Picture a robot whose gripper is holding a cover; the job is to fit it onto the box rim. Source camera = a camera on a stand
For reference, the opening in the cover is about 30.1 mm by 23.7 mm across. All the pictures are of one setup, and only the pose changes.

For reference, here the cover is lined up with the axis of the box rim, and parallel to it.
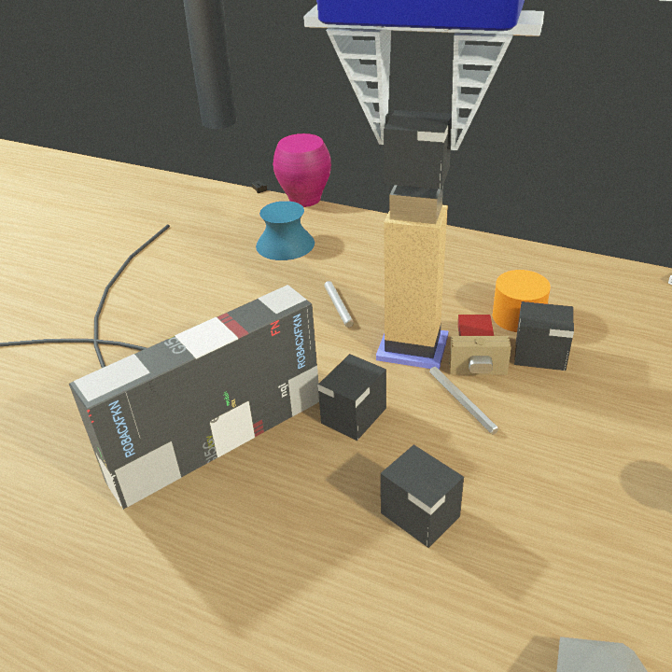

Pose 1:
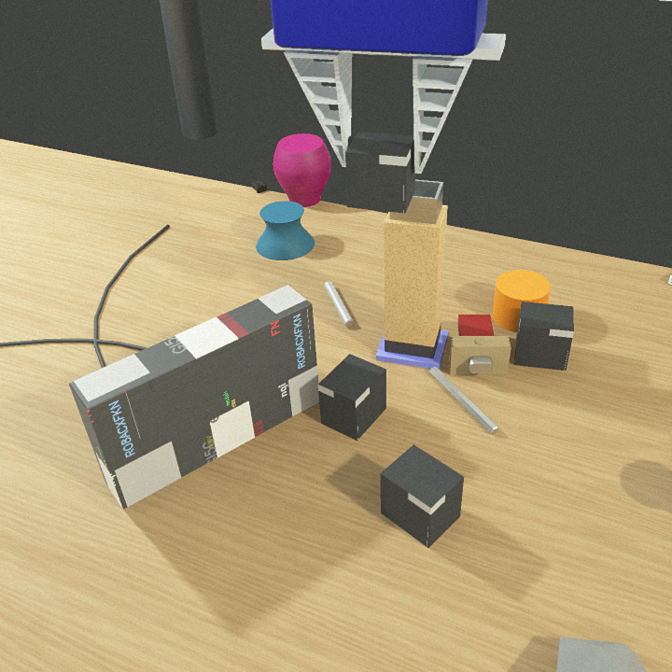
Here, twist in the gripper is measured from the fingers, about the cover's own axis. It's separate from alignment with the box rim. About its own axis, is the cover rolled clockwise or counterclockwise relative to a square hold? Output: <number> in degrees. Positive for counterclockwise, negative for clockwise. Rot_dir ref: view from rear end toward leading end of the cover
0
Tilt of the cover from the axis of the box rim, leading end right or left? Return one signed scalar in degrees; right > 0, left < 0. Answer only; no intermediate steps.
0
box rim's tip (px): (416, 188)
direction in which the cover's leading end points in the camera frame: [0.05, 0.78, 0.63]

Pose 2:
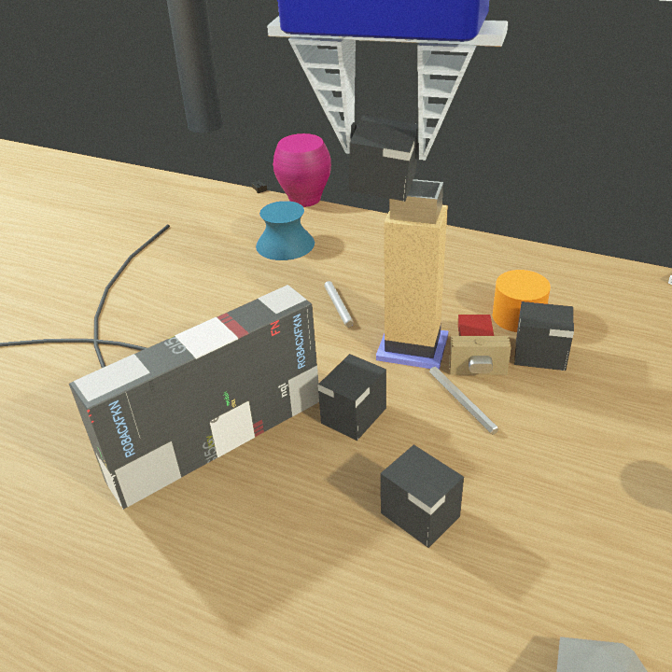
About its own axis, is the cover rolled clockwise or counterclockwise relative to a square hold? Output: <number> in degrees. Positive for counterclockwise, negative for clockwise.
0
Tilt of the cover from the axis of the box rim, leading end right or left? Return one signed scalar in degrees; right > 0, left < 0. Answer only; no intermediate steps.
-3
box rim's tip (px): (416, 188)
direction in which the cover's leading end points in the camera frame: [0.00, 0.64, 0.77]

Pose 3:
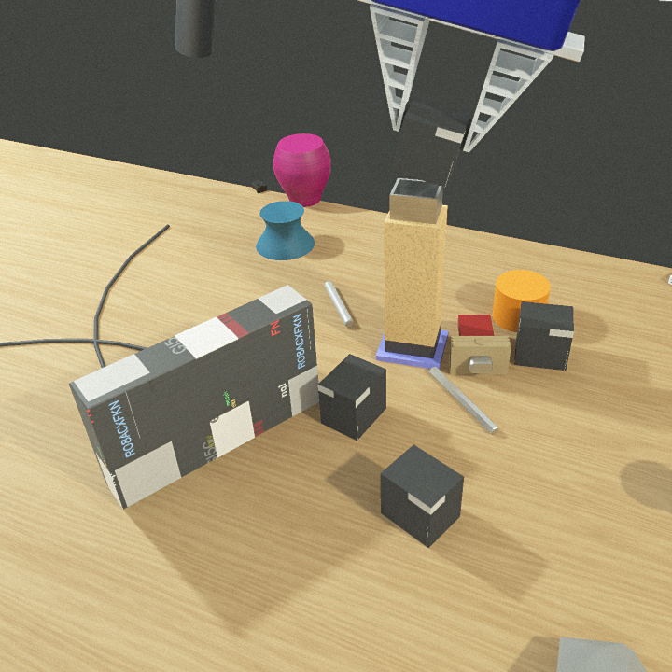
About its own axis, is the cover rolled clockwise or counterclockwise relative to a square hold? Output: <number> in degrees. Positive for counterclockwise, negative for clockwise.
0
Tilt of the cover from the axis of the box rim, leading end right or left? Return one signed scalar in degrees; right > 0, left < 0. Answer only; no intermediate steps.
-13
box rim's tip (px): (416, 188)
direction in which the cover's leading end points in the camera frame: [-0.17, 0.72, 0.68]

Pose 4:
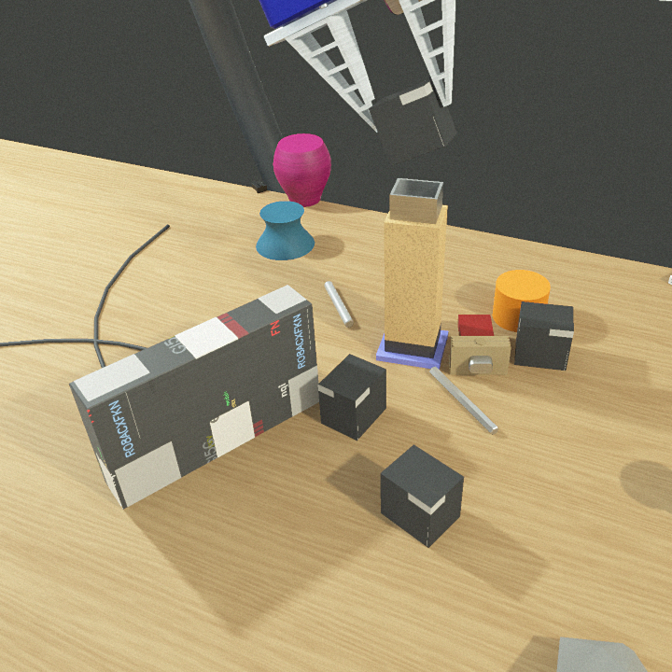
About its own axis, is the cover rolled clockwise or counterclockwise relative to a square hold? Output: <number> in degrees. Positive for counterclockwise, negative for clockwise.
0
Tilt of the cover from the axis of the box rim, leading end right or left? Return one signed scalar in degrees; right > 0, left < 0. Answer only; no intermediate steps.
22
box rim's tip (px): (416, 188)
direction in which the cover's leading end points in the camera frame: [0.39, 0.86, 0.33]

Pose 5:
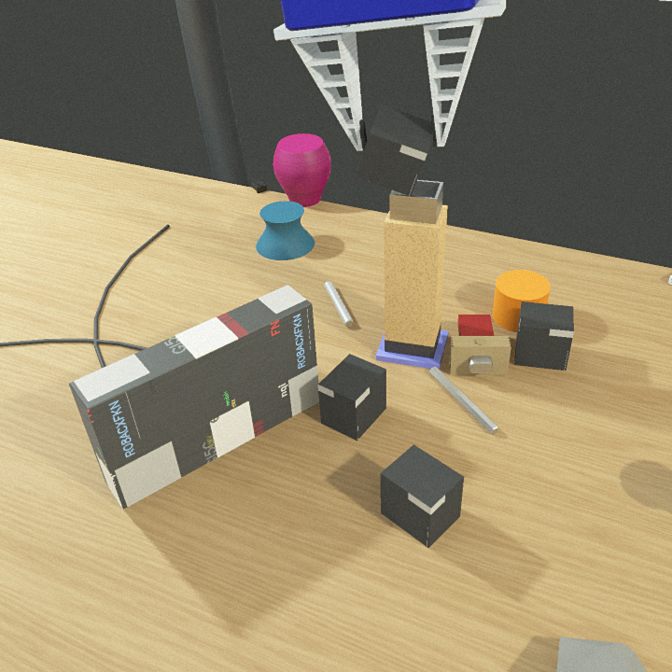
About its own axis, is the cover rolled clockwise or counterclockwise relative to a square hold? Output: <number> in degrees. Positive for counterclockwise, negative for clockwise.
-4
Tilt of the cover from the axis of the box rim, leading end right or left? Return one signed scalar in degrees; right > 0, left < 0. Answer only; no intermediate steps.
-14
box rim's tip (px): (416, 188)
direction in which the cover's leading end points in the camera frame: [-0.18, 0.55, 0.82]

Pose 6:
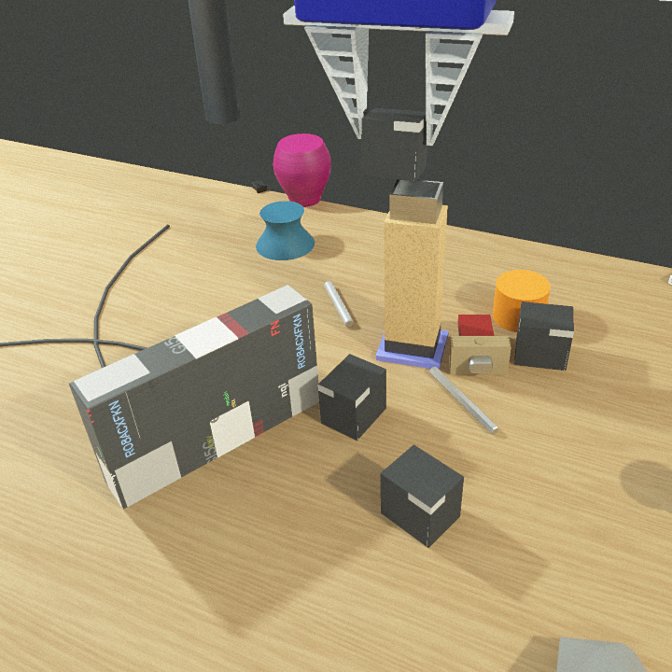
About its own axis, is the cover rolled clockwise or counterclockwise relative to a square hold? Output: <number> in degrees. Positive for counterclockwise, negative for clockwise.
0
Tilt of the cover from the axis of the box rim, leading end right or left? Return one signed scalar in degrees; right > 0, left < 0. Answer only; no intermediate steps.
-2
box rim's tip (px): (416, 188)
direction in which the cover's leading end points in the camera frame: [0.00, 0.86, 0.51]

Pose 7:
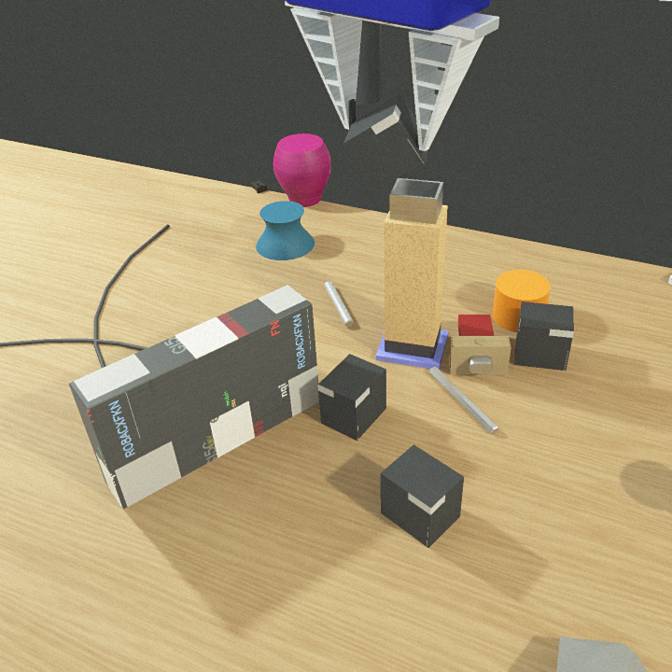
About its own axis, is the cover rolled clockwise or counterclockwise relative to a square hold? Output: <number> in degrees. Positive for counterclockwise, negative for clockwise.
32
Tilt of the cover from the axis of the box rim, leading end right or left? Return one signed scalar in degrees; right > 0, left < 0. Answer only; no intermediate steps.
33
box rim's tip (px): (416, 188)
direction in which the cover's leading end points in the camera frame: [0.58, 0.69, 0.44]
